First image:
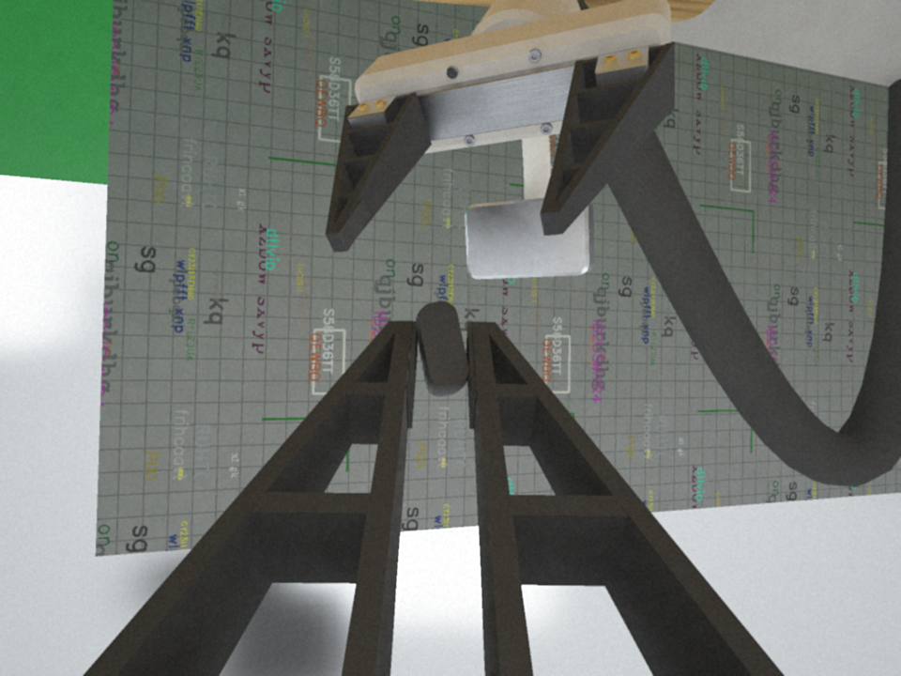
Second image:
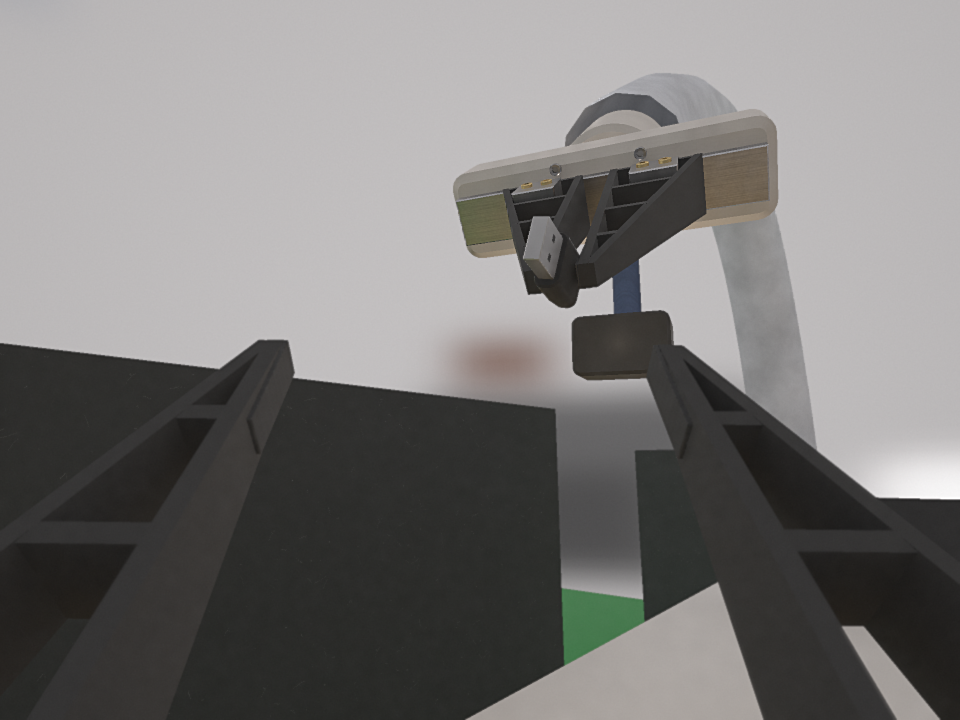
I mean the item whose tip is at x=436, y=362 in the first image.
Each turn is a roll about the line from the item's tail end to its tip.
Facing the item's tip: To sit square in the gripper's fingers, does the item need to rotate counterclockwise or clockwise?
Counterclockwise
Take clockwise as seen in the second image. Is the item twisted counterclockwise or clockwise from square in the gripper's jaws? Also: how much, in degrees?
Clockwise, 12°
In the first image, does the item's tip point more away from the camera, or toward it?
Away
